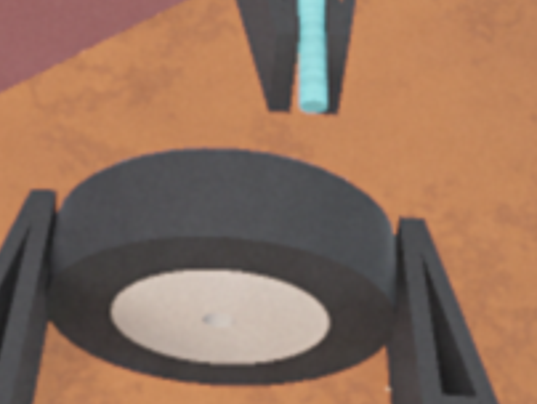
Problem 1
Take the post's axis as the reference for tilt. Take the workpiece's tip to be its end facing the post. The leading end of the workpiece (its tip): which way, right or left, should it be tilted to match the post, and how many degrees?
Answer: Left, 2°

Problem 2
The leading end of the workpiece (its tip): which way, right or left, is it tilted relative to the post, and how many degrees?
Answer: Right, 2°

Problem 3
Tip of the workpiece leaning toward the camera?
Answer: No

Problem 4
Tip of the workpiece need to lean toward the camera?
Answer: Yes

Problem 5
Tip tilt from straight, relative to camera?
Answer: 6° away from the camera.

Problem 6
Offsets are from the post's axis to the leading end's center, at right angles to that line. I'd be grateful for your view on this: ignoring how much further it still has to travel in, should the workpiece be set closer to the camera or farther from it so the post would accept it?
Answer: closer

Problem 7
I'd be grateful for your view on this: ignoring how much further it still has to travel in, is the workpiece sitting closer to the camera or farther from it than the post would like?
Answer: farther

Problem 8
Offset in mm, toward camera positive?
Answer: -1.8 mm

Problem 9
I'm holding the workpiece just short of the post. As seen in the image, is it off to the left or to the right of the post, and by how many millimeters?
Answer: To the left, 10.8 mm
